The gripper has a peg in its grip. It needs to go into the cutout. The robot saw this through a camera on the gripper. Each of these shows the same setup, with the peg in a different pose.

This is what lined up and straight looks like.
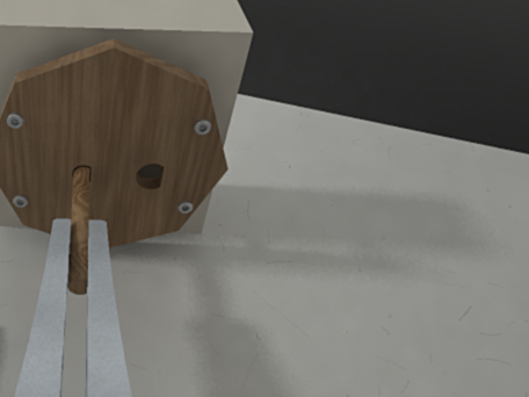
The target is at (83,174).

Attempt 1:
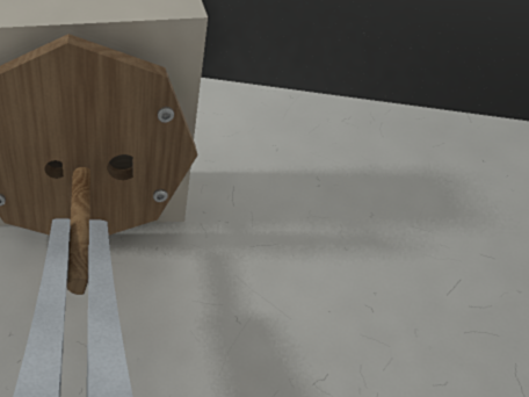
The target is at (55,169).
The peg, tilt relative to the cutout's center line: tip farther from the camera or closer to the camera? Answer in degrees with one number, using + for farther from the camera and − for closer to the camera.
0
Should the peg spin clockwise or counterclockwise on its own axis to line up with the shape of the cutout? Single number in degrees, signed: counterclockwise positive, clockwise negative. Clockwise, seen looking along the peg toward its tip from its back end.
15
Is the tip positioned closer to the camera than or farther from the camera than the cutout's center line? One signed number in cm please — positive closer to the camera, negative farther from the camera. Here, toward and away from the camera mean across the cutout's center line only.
0.14
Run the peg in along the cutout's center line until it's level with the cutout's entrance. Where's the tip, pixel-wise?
(83,168)

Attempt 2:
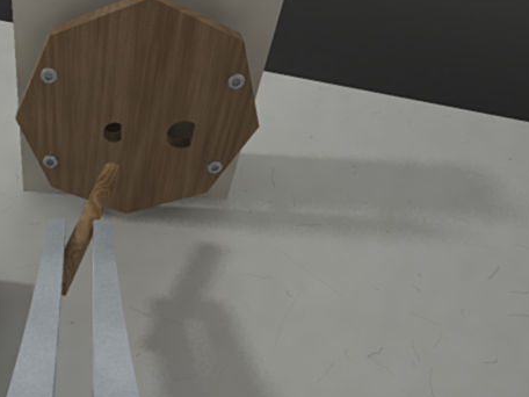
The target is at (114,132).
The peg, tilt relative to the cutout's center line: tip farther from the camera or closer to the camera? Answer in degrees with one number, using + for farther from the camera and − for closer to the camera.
-6
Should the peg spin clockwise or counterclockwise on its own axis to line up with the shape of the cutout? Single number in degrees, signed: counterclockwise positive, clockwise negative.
0
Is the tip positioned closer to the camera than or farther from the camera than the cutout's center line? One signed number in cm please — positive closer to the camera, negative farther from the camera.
-0.69
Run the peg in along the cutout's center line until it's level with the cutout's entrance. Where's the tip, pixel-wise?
(112,149)

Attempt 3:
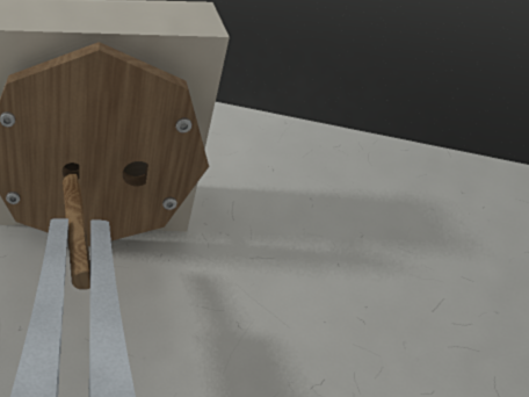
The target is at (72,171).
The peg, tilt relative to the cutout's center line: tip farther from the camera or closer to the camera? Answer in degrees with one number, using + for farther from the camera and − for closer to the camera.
4
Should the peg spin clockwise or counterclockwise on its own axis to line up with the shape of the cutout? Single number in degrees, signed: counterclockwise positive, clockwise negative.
-16
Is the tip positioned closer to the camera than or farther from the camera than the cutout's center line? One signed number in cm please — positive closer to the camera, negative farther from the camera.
0.23
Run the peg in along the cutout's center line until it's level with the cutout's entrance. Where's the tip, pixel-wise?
(73,166)

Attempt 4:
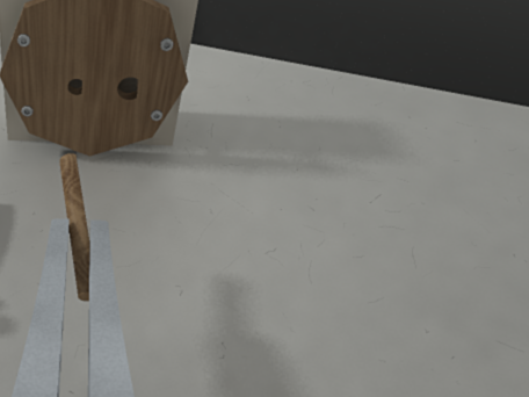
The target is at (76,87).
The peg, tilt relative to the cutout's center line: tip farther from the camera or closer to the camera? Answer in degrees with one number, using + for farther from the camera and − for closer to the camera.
-14
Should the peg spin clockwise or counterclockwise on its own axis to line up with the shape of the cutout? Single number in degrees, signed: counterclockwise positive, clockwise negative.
0
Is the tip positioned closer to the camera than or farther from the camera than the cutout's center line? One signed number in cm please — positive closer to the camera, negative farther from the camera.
1.09
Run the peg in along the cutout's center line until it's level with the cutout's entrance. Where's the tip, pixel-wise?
(75,64)

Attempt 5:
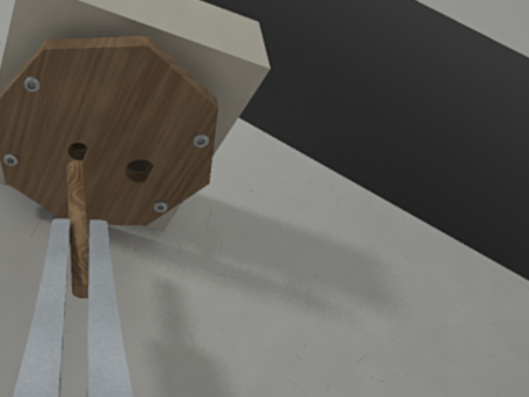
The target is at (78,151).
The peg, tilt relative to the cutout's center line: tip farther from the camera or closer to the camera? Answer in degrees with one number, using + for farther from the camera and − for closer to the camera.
-2
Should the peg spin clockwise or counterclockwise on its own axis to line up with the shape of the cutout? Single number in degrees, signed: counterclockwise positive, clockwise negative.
-21
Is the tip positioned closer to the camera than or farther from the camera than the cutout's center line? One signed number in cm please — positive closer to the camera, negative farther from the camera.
0.20
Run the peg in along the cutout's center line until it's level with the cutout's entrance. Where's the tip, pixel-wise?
(80,147)

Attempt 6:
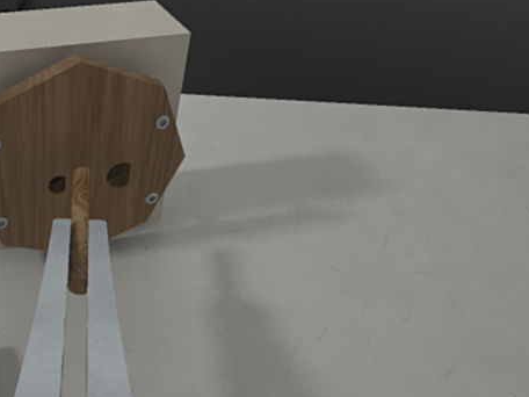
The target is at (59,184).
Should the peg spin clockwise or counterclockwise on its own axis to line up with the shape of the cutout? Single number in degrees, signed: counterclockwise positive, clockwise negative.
0
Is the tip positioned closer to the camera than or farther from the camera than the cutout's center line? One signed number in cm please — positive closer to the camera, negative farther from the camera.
0.54
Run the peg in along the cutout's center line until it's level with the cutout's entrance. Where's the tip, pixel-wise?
(78,163)

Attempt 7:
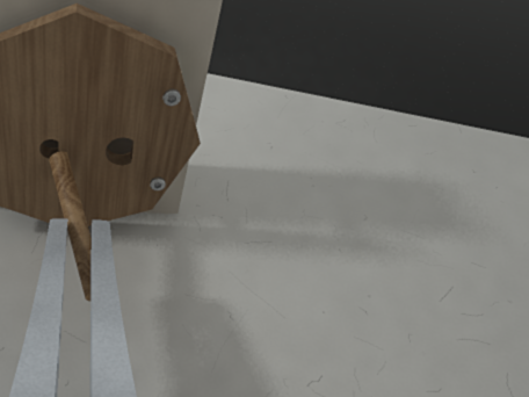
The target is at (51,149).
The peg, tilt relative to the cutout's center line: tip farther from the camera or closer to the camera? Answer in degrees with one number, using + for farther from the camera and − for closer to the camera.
-16
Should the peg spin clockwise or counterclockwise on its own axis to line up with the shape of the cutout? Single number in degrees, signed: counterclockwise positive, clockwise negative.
11
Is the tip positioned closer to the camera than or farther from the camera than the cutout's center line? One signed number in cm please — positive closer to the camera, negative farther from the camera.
-0.14
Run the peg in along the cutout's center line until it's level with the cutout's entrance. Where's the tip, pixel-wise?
(59,153)
